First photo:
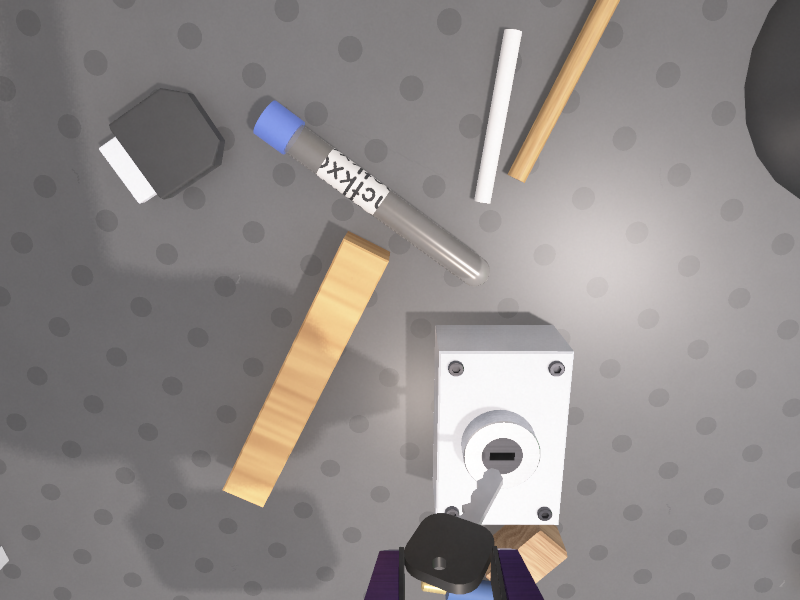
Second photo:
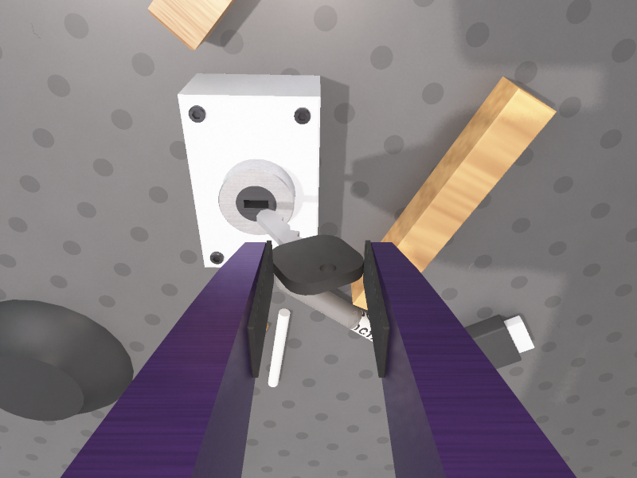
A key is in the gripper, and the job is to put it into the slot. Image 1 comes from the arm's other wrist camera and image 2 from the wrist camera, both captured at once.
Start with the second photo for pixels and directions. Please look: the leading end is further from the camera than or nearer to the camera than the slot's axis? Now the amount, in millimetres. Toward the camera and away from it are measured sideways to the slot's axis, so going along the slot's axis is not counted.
nearer, 1.8 mm

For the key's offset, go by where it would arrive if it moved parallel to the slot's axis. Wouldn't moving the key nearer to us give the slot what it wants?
No

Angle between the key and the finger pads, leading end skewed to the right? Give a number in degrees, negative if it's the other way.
-28

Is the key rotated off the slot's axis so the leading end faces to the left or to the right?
left

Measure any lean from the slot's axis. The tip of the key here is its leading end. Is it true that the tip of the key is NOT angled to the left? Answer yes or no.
no

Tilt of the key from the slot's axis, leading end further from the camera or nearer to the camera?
further

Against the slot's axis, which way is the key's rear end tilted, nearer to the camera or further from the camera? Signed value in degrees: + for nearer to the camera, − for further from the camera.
+14

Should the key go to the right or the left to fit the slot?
It should go to the left.

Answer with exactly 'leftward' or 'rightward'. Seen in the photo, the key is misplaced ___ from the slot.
rightward
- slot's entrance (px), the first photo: (502, 456)
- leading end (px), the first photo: (494, 471)
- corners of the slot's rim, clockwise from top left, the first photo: (489, 452), (515, 452), (514, 460), (489, 460)
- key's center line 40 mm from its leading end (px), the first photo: (440, 566)
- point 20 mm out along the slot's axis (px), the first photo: (513, 494)
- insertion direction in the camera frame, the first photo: [0.01, -0.28, 0.96]
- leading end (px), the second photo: (264, 213)
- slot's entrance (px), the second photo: (256, 204)
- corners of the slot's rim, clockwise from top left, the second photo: (243, 200), (268, 200), (268, 208), (244, 207)
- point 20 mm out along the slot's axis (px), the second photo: (248, 237)
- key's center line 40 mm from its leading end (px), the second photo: (326, 272)
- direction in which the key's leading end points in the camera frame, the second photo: [-0.47, -0.41, 0.78]
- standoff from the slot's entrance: 7.3 mm
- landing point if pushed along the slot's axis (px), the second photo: (266, 201)
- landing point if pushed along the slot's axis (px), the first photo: (491, 458)

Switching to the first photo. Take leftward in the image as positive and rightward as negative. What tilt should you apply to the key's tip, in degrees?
29°

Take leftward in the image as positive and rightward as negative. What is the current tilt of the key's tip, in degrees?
-29°
